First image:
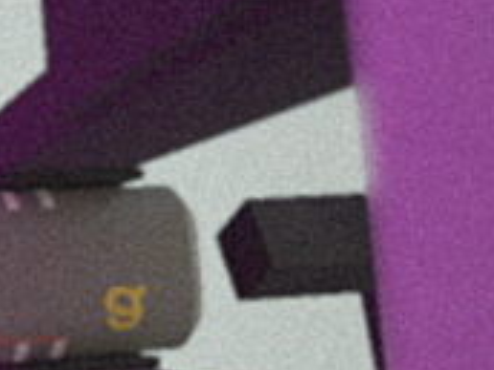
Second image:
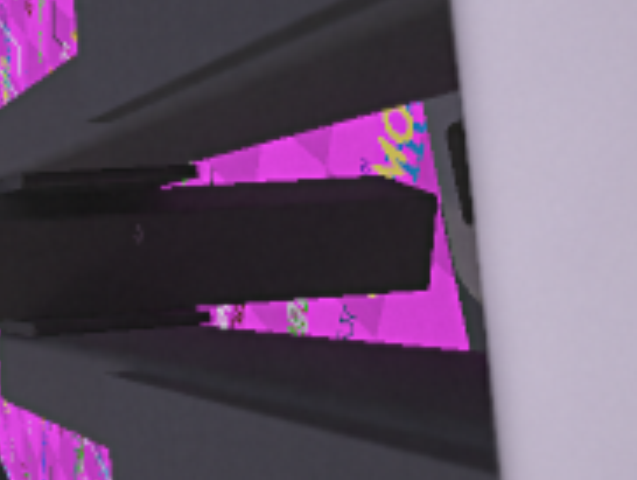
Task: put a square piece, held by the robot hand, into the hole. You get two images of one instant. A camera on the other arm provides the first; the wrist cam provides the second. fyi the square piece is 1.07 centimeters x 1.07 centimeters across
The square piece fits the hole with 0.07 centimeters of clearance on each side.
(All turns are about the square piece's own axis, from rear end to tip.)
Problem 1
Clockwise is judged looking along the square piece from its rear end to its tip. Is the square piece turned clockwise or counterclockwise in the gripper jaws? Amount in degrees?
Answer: clockwise, 18 degrees
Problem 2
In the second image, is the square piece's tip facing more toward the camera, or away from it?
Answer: away
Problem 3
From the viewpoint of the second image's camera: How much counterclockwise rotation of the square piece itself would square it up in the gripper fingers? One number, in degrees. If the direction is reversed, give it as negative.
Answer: 18
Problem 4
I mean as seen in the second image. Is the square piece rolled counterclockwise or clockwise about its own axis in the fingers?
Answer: clockwise
